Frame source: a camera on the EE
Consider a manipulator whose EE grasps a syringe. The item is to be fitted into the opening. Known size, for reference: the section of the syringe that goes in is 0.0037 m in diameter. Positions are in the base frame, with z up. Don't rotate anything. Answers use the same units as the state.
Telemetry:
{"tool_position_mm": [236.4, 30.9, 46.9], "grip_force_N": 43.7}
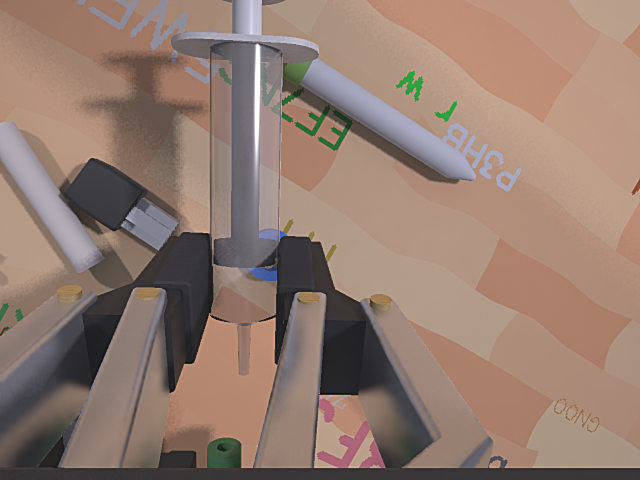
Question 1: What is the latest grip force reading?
43.7 N
